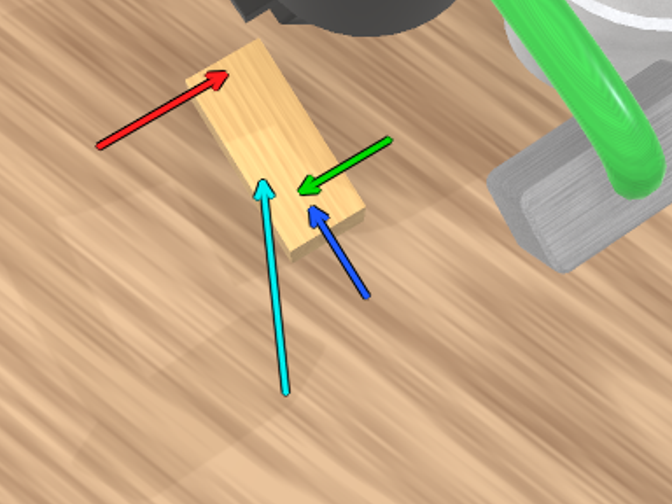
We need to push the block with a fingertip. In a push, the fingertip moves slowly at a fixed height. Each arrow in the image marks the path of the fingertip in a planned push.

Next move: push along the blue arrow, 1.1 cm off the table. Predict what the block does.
It slides along with almost no turn.
